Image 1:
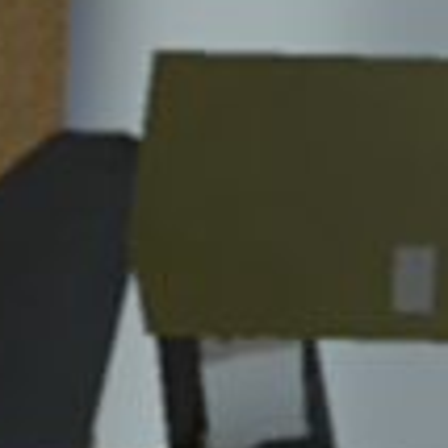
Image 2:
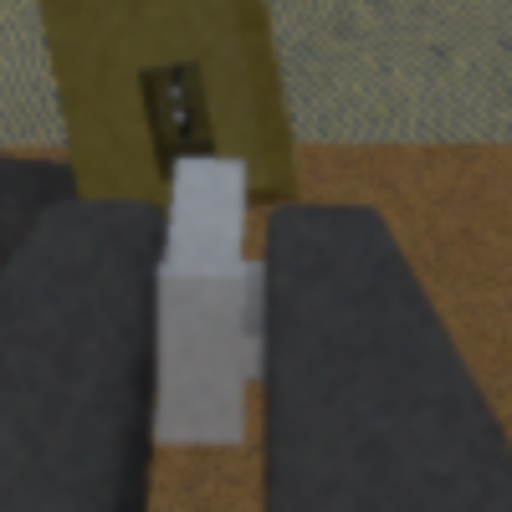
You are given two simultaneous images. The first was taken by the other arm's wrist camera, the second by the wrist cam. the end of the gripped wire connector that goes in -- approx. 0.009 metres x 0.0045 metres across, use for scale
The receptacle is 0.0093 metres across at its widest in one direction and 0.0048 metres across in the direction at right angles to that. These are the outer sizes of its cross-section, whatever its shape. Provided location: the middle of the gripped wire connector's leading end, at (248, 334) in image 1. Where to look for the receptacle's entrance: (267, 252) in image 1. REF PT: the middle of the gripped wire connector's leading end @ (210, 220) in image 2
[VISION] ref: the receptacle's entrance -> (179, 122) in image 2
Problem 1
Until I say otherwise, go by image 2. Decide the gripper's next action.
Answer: Turn the gripped wire connector 11.4° counterclockwise, as seen from its tail end. Move the gripped wire connector 3.0 mm left and 1.8 mm closer to the camera. Then slide it straight in.
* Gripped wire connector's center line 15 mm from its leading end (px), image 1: (254, 410)
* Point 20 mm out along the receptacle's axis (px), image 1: (276, 369)
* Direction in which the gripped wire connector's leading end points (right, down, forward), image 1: [0.02, -0.62, -0.78]
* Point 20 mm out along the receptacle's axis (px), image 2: (168, 200)
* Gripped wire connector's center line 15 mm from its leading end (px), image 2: (204, 296)
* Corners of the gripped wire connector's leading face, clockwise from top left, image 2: (178, 158), (243, 159), (241, 281), (177, 279)
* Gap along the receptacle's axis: 17.9 mm
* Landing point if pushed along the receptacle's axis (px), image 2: (215, 148)
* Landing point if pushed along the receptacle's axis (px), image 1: (237, 227)
